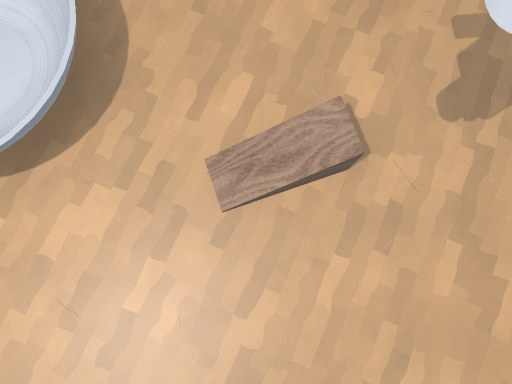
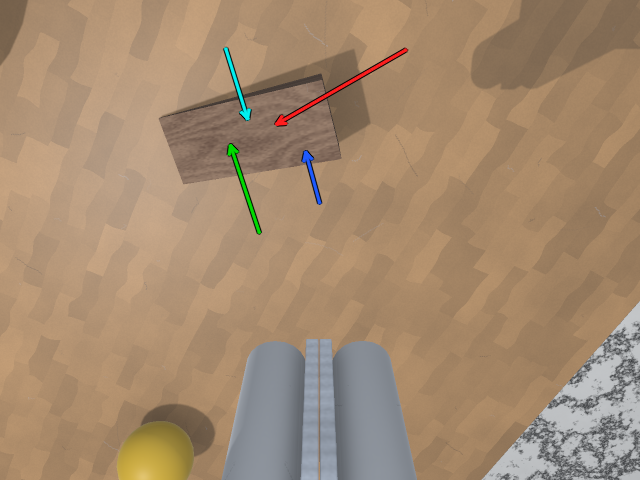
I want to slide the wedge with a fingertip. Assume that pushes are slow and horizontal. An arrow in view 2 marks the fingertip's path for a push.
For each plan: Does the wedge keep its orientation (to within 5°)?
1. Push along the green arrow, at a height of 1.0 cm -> No
